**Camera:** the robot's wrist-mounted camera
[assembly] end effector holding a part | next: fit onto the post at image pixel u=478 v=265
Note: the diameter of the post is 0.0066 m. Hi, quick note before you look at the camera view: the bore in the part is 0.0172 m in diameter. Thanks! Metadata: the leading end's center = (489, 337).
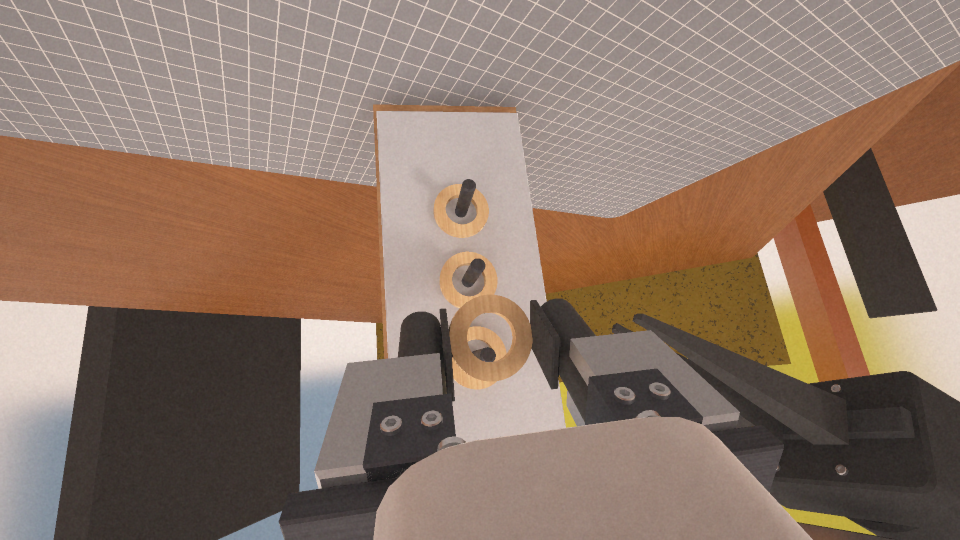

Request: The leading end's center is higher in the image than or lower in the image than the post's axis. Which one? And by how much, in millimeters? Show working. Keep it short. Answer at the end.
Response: Leading end at (489, 337), post at (478, 265)
Gap along the axis ≈ 22.4 mm
Pushed straight on, it lands at (478, 341)
Its miss has a component of 76.3 px toward the bottom of the picture
Scale that way ≈ 2.34 px/mm
Offset = 76.3 / 2.34 = 32.6 mm
Answer: 32.6 mm lower
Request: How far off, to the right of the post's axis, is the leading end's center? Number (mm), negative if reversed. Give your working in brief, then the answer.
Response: Leading end at (489, 337), post at (478, 265)
Gap along the axis ≈ 22.4 mm
Pushed straight on, it lands at (478, 341)
Its miss has a component of 0.2 px to the right
Scale that way ≈ 2.33 px/mm
Offset = 0.2 / 2.33 = 0.1 mm
Answer: +0.1
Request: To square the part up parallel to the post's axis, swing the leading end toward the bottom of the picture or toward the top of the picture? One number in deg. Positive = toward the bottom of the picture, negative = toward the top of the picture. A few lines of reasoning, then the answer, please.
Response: Leading end at (489, 337)
10 mm back along its center line: (495, 336)
If it were straight, that would be at (494, 334)
The difference has a component of 2.1 px toward the bottom of the picture
At about 3.07 px/mm, that's 2.1 / 3.07 = 0.7 mm
Its rear end leans asin(0.7 / 10) = 4° that way, so its leading end points toward the top of the picture
Answer: +4
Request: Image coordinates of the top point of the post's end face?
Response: (478, 259)
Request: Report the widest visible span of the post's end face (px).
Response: 11
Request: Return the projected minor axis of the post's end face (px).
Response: 11
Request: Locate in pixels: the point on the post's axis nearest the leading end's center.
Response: (488, 249)
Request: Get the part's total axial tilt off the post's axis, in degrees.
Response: 4
